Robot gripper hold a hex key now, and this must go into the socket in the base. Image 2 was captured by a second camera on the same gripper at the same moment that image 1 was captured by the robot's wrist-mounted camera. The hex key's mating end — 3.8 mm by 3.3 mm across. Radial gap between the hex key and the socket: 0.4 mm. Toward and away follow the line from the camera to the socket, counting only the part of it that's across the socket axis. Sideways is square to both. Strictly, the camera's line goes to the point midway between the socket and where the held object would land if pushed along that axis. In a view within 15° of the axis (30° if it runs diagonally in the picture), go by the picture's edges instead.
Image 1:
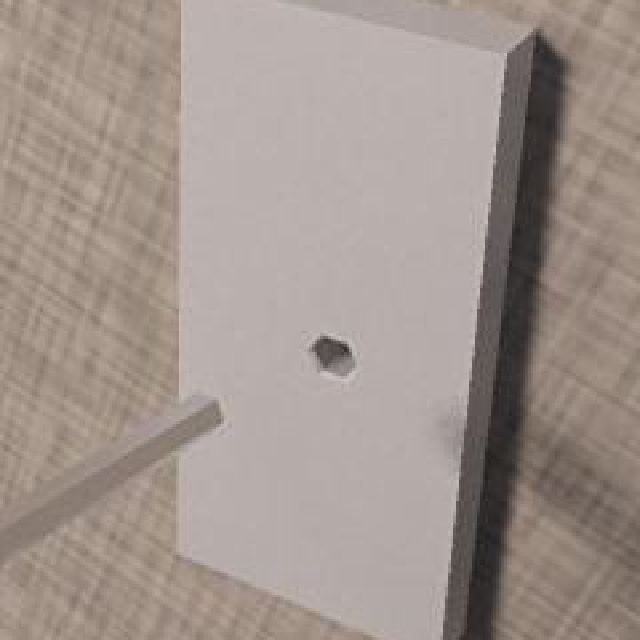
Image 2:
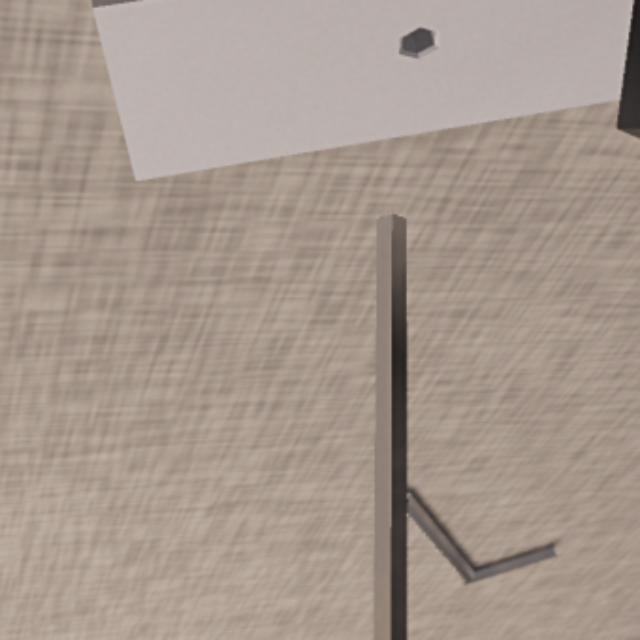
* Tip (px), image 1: (206, 411)
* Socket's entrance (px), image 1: (333, 359)
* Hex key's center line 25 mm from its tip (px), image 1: (42, 512)
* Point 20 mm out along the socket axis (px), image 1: (225, 467)
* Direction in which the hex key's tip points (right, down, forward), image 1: [0.63, -0.29, 0.72]
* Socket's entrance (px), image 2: (419, 43)
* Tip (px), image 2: (391, 221)
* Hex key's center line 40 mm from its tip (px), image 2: (390, 560)
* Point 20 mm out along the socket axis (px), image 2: (460, 180)
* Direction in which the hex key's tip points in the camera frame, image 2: [-0.01, -0.91, 0.40]
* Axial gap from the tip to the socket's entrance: 23.9 mm
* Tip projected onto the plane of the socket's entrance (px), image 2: (346, 53)
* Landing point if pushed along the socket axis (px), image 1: (339, 283)
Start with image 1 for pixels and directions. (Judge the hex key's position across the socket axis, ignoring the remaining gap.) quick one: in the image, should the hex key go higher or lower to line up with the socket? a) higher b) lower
b
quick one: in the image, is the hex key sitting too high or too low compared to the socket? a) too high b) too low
a
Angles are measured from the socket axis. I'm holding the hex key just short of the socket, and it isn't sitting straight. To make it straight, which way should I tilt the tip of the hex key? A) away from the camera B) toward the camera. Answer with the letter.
B
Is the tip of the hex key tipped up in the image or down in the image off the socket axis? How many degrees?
Down, 7 degrees
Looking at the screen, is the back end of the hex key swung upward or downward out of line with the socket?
upward
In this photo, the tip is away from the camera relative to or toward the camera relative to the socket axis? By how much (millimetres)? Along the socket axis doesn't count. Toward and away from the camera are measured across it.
Toward, 7.5 mm
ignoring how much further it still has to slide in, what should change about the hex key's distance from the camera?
make it farther
